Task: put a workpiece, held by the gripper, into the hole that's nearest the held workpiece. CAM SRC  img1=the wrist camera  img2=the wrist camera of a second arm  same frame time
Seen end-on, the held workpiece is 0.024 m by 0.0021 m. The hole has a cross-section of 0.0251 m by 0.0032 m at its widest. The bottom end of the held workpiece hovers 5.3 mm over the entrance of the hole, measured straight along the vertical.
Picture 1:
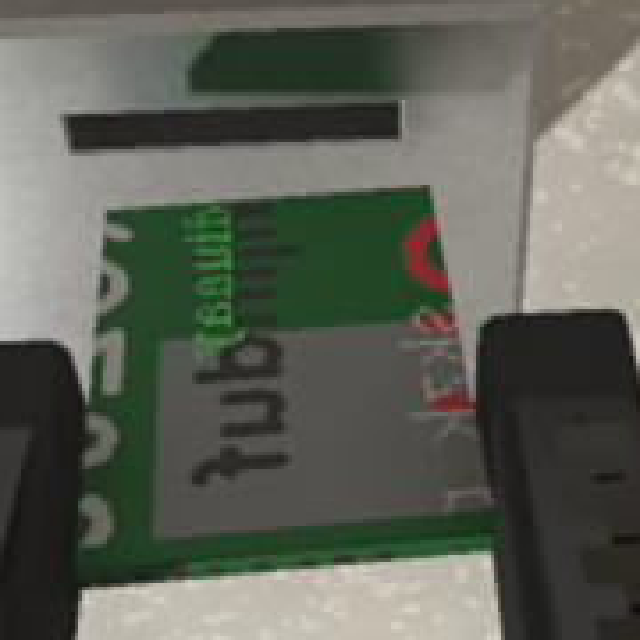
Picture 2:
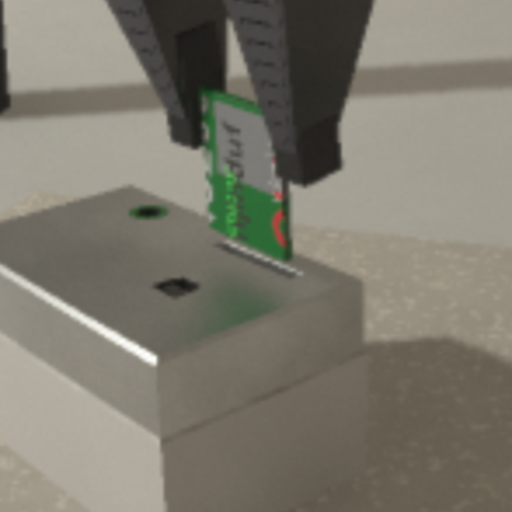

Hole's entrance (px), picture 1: (236, 128)
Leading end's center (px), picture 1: (270, 206)
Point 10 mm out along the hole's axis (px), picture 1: (231, 207)
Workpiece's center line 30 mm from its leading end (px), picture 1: (287, 533)
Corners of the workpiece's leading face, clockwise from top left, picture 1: (105, 208), (429, 183), (429, 205), (110, 230)
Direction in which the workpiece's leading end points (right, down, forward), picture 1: [-0.10, -0.72, 0.69]
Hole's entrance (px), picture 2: (255, 258)
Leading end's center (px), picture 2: (249, 243)
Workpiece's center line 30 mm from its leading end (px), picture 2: (242, 108)
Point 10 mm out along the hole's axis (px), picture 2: (254, 215)
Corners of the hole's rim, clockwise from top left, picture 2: (213, 244), (224, 241), (301, 273), (289, 277)
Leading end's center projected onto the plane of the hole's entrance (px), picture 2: (250, 266)
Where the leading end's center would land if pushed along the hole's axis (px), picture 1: (270, 166)
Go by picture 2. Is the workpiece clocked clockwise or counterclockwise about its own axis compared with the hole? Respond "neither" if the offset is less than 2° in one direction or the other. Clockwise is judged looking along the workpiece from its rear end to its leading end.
neither
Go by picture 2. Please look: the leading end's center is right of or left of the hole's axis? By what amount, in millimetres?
Left, 1.2 mm
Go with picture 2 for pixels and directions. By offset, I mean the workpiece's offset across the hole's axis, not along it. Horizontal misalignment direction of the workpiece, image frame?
left
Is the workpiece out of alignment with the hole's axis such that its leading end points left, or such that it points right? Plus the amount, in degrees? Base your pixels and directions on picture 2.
Right, 0.9°
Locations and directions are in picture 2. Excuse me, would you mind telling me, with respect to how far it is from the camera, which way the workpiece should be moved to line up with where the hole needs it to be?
Farther from the camera
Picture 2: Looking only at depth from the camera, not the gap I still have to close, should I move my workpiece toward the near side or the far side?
Toward the far side.
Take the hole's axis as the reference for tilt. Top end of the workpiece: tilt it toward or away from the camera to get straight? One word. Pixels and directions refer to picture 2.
away
